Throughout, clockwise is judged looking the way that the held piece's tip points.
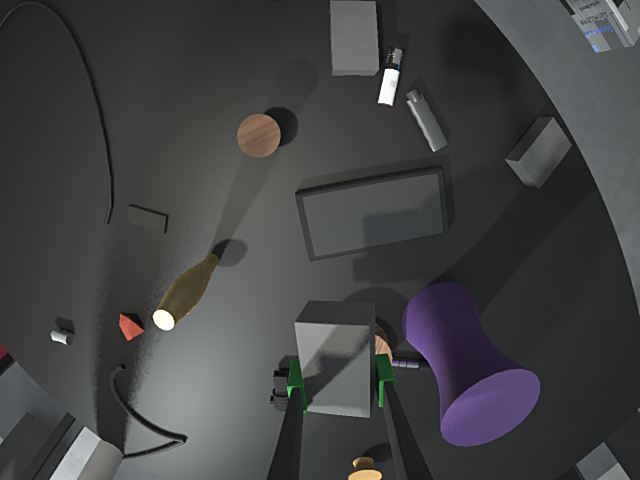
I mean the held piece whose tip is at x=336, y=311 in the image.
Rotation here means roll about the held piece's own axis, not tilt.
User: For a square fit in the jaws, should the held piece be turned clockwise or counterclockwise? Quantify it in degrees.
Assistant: Clockwise, 14 degrees

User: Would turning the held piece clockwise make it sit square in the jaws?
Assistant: Yes
